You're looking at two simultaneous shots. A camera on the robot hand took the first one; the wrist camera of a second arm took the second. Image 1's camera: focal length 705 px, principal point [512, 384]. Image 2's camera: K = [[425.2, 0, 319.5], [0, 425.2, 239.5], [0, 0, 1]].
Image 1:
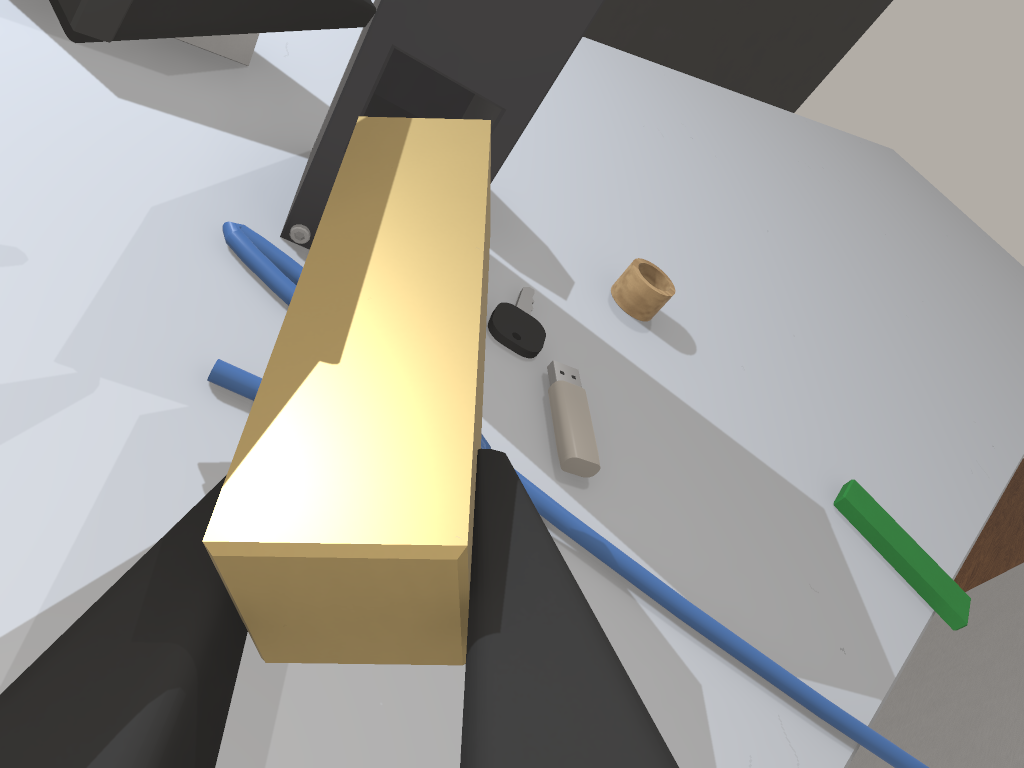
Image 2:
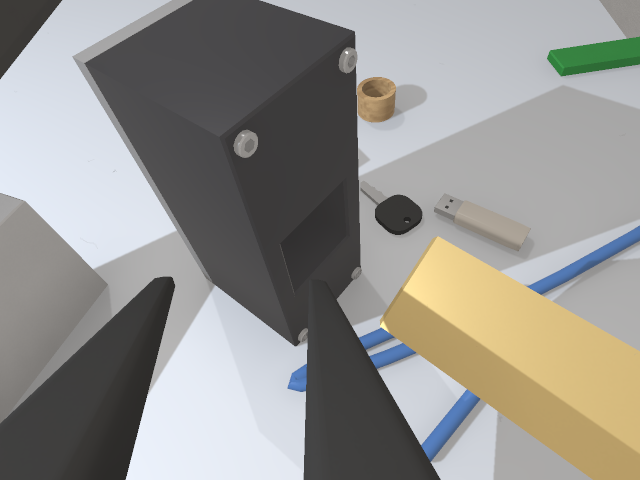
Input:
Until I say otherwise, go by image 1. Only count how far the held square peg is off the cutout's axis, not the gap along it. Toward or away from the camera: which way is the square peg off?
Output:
Toward the camera

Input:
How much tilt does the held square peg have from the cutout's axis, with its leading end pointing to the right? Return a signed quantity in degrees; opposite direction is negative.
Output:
2

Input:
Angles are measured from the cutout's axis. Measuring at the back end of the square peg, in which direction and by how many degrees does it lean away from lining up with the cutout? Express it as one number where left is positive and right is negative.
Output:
+2°

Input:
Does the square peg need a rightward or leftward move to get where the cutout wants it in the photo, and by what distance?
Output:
Leftward, 3 mm

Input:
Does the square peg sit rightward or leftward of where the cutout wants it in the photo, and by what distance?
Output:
Rightward, 3 mm

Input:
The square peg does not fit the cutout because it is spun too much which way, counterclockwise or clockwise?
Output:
counterclockwise

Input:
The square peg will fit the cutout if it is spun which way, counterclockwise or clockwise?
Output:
clockwise

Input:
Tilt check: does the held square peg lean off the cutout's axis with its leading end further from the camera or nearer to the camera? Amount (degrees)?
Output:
0°

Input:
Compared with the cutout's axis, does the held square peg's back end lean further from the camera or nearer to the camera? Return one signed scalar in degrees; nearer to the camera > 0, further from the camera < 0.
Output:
0
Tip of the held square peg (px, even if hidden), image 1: [429, 176]
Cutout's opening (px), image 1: [423, 131]
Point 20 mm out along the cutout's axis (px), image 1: [419, 162]
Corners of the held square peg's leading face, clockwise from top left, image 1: [365, 119], [486, 122], [486, 227], [378, 224]
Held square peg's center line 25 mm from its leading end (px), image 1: [419, 229]
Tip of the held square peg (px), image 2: [415, 283]
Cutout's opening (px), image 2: [319, 239]
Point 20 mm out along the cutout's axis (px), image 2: [361, 265]
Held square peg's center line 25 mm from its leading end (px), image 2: [484, 328]
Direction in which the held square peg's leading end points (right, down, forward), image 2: [-0.76, -0.50, 0.42]
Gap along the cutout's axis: 41 mm
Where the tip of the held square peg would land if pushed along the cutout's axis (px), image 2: [317, 226]
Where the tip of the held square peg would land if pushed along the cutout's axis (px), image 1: [436, 108]

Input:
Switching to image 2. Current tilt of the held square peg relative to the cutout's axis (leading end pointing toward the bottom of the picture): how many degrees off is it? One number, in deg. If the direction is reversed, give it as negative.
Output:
-2
